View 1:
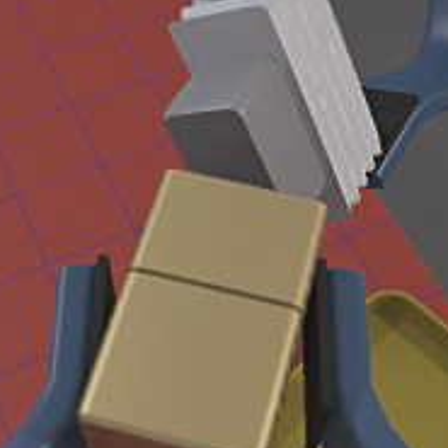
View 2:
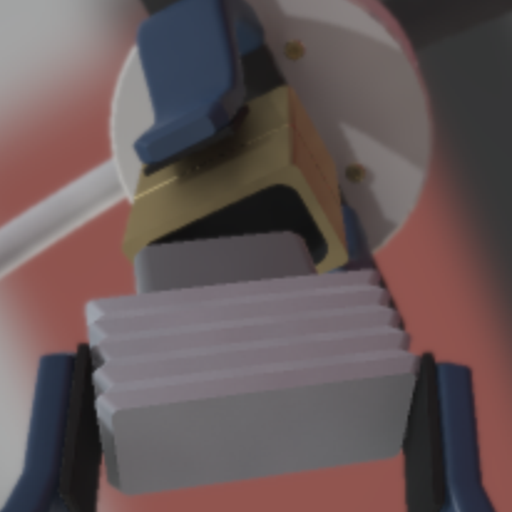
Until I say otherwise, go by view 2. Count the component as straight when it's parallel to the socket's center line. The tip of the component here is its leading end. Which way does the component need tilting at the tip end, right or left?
Right

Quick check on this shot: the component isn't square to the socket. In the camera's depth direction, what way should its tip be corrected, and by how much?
Away from the camera, 3°

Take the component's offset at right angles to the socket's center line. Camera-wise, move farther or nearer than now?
Farther

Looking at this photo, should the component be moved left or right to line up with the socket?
It should be moved right.

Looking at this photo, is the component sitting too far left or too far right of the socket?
It's sitting too far left.

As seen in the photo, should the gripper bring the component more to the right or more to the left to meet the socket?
It should bring it more to the right.

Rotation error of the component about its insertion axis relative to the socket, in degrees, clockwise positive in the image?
+29
